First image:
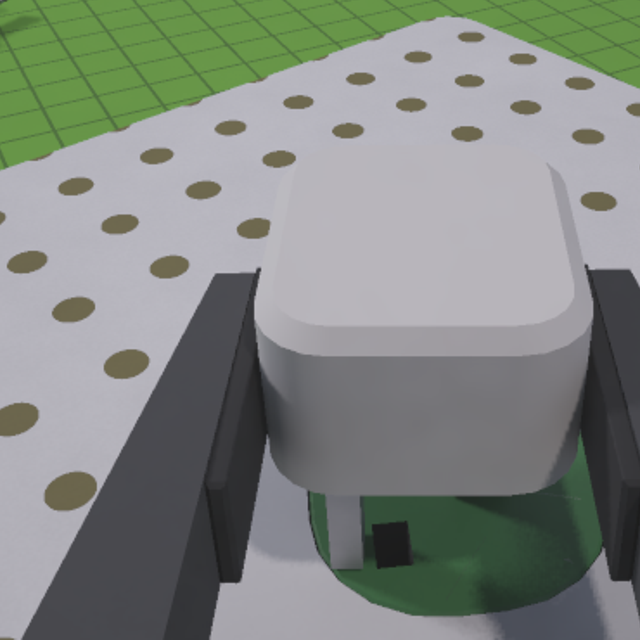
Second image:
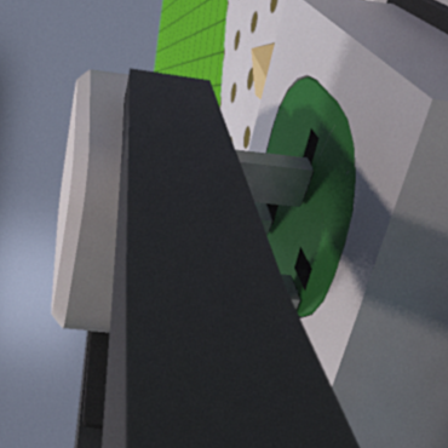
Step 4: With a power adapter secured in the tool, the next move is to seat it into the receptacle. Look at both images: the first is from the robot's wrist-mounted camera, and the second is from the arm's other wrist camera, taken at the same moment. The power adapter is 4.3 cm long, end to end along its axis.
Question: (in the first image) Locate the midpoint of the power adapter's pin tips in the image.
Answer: (422,484)

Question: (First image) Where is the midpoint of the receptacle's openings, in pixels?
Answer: (451,472)

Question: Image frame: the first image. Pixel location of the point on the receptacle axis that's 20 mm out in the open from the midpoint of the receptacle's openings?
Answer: (454,362)

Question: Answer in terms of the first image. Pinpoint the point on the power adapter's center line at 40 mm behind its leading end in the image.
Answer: (422,243)

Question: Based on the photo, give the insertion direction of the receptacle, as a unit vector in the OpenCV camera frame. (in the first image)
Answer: [0.01, 0.83, 0.56]

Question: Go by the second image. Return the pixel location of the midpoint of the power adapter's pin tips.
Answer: (294,215)

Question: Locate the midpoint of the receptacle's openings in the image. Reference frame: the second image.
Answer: (298,191)

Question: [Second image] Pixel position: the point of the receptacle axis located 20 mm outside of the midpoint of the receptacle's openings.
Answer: (193,179)

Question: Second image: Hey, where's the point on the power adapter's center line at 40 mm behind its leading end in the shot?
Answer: (79,192)

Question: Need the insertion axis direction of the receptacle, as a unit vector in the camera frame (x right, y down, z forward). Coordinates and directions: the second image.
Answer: [0.99, 0.12, 0.12]

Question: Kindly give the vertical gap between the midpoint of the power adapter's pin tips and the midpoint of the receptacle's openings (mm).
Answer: 0 mm

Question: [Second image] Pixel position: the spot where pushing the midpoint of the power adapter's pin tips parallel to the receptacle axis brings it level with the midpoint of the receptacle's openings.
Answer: (295,215)

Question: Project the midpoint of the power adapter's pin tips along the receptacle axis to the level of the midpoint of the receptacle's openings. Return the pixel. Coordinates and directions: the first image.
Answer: (422,485)

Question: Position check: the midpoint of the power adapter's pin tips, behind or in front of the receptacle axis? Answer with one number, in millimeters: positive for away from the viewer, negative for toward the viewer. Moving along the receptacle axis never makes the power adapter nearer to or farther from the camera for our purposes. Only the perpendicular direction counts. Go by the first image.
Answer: -2

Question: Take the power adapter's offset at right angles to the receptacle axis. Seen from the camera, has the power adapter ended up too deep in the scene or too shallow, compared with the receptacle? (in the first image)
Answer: Too shallow

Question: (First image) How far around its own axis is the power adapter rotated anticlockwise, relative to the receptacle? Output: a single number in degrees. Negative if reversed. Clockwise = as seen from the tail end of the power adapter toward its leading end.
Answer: -8

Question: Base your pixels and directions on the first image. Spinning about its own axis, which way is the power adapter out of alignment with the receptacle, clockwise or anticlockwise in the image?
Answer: It's out clockwise.

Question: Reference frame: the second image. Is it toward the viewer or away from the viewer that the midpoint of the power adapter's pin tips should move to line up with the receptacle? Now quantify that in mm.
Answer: 0 mm
